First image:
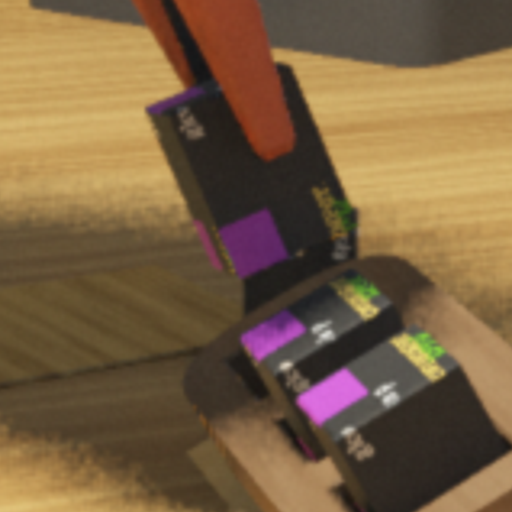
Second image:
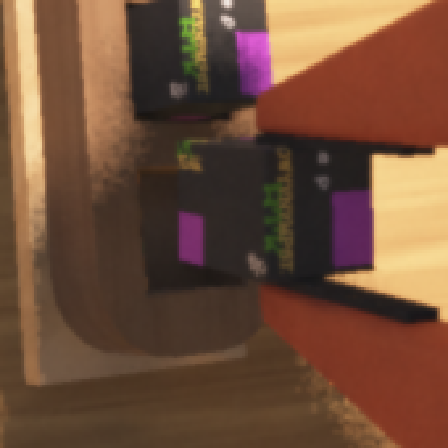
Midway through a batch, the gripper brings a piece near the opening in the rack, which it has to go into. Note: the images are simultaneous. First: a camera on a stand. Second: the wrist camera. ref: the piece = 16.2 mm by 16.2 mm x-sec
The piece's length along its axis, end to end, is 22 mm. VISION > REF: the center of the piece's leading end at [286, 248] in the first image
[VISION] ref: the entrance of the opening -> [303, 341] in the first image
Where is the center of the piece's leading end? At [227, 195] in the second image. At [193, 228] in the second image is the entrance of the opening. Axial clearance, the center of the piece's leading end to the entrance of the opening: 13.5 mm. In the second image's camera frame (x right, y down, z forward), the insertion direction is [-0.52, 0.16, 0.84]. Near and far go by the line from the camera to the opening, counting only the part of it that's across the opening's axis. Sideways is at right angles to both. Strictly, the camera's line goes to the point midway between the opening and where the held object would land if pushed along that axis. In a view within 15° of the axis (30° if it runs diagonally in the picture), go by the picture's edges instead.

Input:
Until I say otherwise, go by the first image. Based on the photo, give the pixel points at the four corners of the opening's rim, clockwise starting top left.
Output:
[224, 359], [343, 287], [383, 323], [260, 399]
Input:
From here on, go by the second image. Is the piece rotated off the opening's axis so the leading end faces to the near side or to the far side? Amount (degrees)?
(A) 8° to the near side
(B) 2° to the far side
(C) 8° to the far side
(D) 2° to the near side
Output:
C
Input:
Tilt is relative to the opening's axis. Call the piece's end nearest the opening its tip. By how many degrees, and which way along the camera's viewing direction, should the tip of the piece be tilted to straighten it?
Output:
8° toward the camera
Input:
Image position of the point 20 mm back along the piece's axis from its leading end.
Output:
[311, 210]
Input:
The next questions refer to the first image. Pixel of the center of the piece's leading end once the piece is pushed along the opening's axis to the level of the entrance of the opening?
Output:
[336, 335]
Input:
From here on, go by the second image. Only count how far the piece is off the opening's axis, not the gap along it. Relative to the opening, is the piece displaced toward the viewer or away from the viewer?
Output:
Toward the viewer
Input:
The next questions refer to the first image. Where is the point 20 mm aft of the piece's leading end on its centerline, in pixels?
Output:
[222, 101]
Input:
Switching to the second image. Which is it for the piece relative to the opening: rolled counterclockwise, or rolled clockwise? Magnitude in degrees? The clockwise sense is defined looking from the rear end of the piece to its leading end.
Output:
counterclockwise, 2°
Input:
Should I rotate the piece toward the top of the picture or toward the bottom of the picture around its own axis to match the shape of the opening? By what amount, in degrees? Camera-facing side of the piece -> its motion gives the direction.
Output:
up, 2°
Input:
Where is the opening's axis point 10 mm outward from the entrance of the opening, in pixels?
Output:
[234, 224]
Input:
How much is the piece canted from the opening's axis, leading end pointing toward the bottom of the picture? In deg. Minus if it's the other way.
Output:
-9
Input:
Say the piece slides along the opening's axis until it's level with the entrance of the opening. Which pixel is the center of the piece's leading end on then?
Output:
[171, 202]
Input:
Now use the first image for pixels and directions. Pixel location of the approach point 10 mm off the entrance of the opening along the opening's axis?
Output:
[266, 278]
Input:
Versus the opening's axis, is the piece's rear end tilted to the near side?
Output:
no
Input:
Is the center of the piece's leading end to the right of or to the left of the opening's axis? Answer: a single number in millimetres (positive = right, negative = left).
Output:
+4
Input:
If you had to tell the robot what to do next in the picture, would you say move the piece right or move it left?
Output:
I'd say move it left.
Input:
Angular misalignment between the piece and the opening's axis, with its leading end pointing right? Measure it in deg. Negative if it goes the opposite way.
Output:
-6
